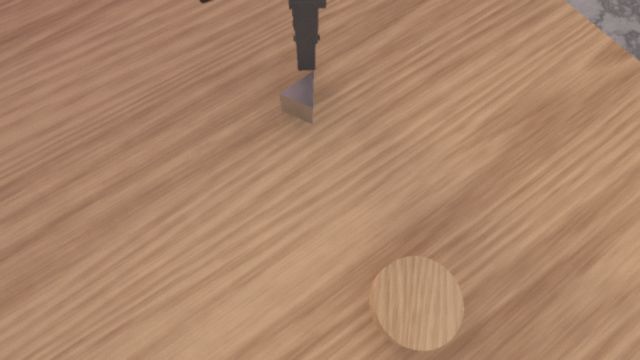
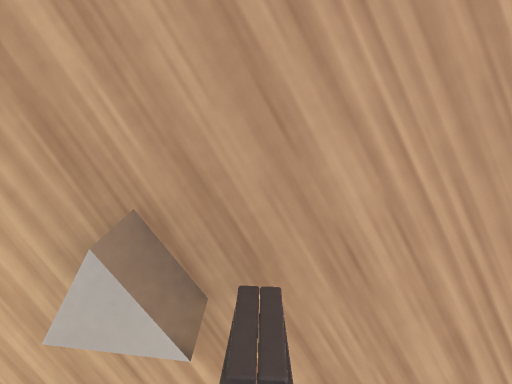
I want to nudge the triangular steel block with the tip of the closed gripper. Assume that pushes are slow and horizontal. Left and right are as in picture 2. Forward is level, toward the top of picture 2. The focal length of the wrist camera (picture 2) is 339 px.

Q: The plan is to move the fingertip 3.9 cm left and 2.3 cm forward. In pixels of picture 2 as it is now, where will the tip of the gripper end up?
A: (128, 241)

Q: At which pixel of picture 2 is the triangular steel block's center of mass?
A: (129, 289)

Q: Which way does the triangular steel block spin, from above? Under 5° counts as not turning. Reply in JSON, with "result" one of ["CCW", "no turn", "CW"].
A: {"result": "CCW"}

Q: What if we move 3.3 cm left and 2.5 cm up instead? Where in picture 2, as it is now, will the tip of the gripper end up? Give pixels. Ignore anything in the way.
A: (122, 371)

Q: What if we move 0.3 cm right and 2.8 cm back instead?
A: (268, 380)

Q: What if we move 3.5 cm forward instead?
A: (259, 203)

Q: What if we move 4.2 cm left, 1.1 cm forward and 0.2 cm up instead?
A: (119, 278)
